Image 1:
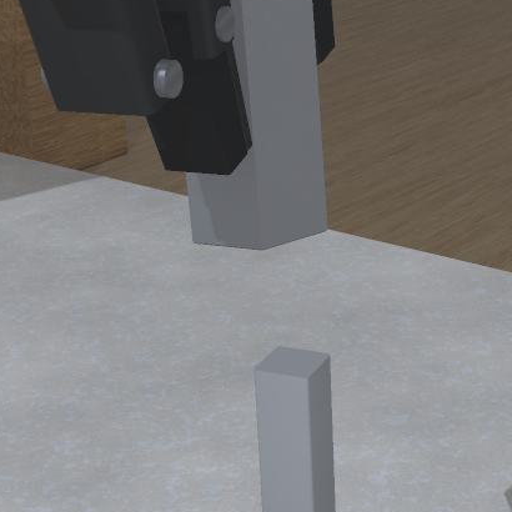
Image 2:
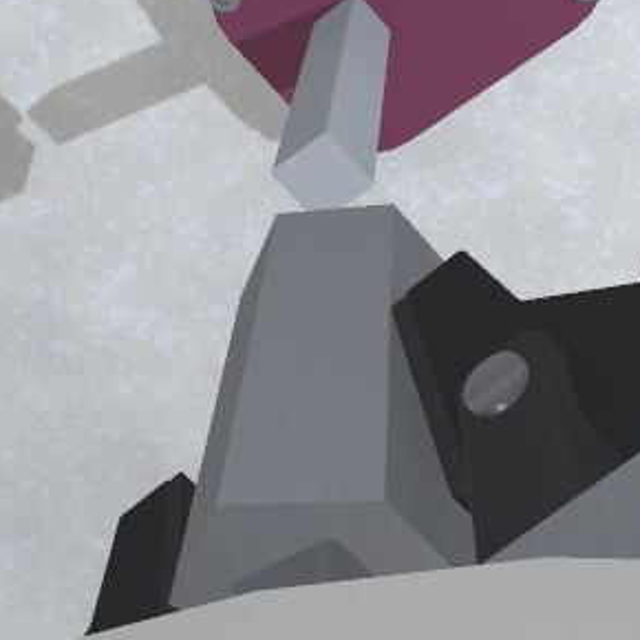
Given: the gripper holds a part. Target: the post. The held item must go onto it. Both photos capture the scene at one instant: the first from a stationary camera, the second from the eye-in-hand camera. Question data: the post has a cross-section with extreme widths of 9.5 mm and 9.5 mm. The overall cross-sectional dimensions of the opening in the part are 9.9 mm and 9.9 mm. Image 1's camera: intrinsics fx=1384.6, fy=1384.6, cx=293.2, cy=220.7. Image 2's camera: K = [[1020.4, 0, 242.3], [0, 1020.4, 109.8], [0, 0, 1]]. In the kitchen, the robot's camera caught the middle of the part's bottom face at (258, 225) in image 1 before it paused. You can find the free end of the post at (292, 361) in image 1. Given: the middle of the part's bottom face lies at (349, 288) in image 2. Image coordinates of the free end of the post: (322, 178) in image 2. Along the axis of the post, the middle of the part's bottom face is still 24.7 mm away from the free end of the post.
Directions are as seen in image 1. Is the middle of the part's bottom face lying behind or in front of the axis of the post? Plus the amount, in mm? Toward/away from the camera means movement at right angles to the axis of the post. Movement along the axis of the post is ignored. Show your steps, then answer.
Image 1: leading end at (258, 225), post at (292, 361)
Image 2: leading end at (349, 288), post at (322, 178)
Let g be the gap along the axis, d the offset away from image 1's camera, and s the offset to the right in image 1
s ≈ -4.2 mm
In image 1 it looks 20.7 mm out along the axis: 0.9 g + 0.43 d = 20.7
In image 2 it looks 10.5 mm out along the axis: 0.51 g + 0.83 d - 0.2 s = 10.5
Solving: g = 24.7 mm, d = -3.5 mm
So: 3.5 mm in front

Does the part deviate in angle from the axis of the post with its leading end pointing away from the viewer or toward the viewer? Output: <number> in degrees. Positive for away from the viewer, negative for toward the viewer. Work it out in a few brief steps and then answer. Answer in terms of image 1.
Leading end at (258, 225)
30 mm back along its center line: (242, 28)
If it were straight, that would be at (248, 28)
The difference has a component of 0.3 px away from the viewer
At about 1.43 px/mm, that's 0.3 / 1.43 = 0.2 mm
Its rear end leans asin(0.2 / 30) = 0° that way
So: 0

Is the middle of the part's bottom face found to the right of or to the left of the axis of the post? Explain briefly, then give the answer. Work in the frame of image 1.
Leading end at (258, 225), post at (292, 361)
Gap along the axis ≈ 24.7 mm
Pushed straight on, it lands at (266, 373)
Its miss has a component of 26.3 px to the left
Scale that way ≈ 6.33 px/mm
Offset = 26.3 / 6.33 = 4.2 mm
So: left

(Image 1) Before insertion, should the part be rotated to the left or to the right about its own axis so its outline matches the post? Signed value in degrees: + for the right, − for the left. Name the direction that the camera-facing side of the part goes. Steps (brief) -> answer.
Across its leading end, its midline runs from (196, 219) to (323, 231)
Matched to the post, that would run from (195, 219) to (324, 230)
So it's rolled about 2° to the left
So: +2

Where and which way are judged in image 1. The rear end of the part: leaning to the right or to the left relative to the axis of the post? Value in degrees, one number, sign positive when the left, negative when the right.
+2

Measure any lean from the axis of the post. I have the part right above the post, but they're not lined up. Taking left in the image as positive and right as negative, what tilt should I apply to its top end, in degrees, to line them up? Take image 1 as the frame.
-2°

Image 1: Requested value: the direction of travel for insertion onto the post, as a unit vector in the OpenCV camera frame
[0.04, 0.94, 0.34]

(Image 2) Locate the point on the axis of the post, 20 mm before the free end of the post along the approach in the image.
(303, 271)

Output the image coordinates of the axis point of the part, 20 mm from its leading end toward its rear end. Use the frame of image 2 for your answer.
(337, 433)

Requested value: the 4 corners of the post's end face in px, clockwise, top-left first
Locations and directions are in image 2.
(269, 172), (326, 131), (375, 185), (318, 223)

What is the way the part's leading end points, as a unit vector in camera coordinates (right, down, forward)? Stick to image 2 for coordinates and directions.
[0.14, -0.46, 0.87]

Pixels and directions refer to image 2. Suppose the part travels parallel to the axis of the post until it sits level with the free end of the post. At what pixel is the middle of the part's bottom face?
(364, 168)
